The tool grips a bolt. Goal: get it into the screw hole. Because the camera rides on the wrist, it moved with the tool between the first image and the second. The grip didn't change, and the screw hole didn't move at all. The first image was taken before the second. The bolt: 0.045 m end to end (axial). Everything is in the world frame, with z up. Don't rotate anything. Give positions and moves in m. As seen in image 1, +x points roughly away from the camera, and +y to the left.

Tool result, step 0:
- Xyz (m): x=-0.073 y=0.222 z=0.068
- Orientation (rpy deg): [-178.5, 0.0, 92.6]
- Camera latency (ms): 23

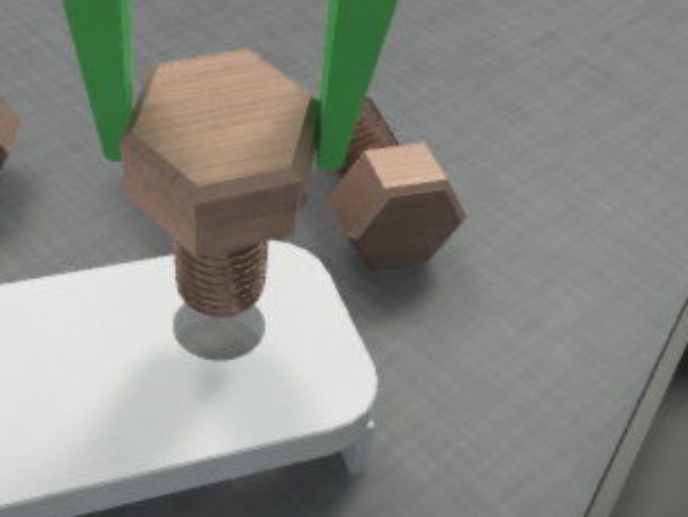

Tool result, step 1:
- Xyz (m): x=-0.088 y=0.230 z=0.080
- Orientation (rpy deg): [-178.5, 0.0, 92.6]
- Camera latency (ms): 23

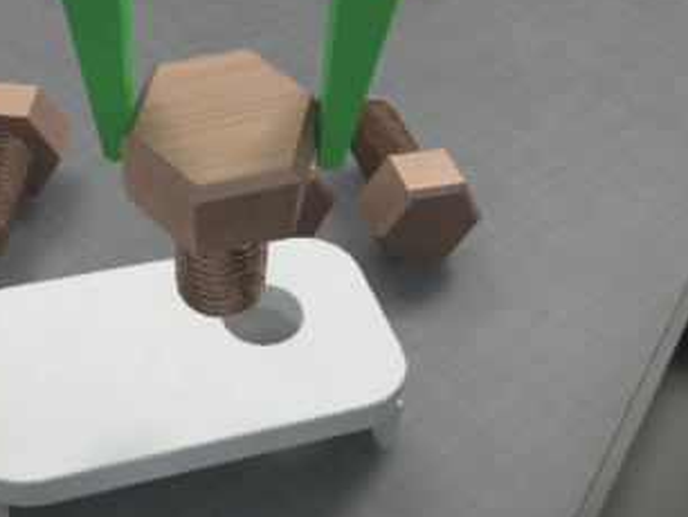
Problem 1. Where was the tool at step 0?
x=-0.073 y=0.222 z=0.068

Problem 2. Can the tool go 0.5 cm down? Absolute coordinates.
x=-0.088 y=0.230 z=0.075

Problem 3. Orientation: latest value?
[-178.5, 0.0, 92.6]
